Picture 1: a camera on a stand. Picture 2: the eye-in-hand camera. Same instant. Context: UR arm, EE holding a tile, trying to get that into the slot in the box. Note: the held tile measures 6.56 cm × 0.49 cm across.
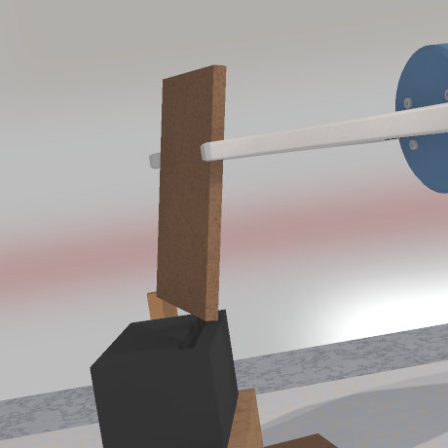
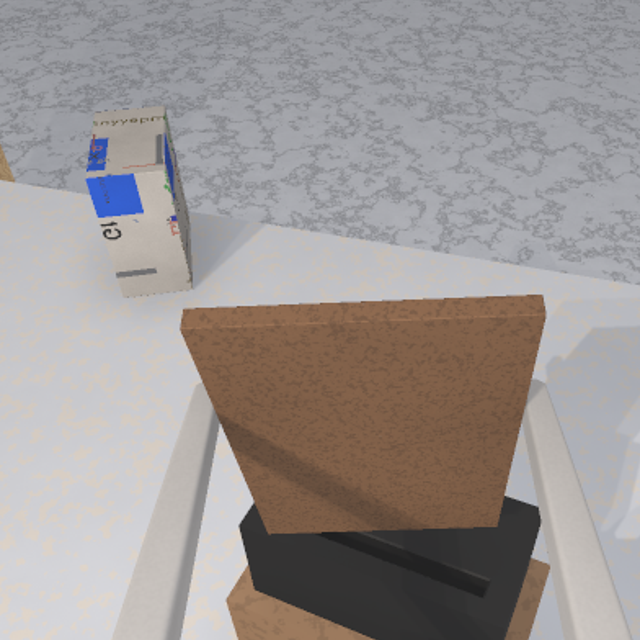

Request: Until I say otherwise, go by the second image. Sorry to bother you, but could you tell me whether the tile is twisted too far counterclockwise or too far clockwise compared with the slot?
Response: Counterclockwise
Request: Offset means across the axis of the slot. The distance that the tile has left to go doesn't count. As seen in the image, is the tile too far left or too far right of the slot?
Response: Too far right
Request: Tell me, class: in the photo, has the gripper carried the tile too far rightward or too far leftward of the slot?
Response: It has carried it too far rightward.
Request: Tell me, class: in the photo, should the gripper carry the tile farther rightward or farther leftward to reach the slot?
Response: It should carry it farther leftward.
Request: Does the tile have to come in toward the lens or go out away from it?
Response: in
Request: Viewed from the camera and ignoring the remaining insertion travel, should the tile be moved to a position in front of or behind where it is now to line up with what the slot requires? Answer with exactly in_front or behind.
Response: in_front
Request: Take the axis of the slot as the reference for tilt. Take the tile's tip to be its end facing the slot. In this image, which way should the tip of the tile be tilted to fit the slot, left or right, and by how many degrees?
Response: Left, 2 degrees
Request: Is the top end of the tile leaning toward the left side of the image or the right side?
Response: Left side
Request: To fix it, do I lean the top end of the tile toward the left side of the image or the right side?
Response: Right side
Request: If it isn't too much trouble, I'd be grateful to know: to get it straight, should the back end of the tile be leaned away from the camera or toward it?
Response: Away
